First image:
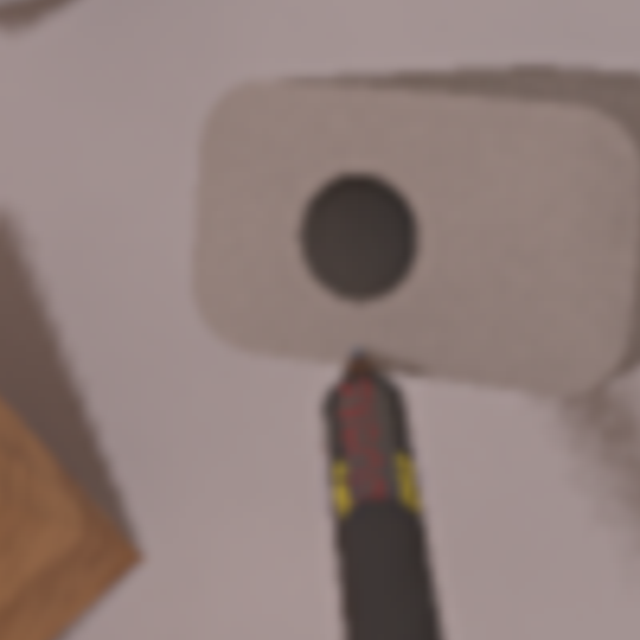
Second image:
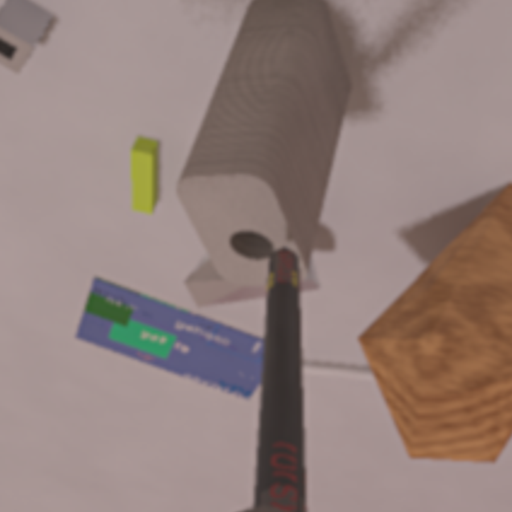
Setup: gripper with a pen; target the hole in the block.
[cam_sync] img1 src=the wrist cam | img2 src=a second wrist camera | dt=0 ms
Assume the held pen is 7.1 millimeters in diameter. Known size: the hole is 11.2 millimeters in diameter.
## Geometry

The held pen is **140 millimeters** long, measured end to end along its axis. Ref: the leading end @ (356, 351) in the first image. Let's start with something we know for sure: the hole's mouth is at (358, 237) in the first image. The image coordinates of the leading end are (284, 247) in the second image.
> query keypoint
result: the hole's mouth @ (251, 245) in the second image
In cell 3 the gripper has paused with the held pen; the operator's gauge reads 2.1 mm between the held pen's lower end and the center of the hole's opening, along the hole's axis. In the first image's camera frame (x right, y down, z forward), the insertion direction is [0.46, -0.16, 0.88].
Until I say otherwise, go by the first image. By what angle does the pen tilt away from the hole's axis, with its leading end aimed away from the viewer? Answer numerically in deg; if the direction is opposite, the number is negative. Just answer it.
+21
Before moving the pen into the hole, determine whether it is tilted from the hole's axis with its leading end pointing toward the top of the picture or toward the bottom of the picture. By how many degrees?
Up, 27 degrees
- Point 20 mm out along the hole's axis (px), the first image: (256, 259)
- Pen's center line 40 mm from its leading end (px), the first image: (391, 619)
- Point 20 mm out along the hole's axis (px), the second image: (231, 313)
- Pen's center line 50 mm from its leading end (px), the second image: (282, 344)
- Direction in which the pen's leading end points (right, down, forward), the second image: [0.00, -0.25, 0.97]
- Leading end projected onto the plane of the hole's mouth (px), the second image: (286, 240)
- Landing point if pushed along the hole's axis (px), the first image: (366, 348)
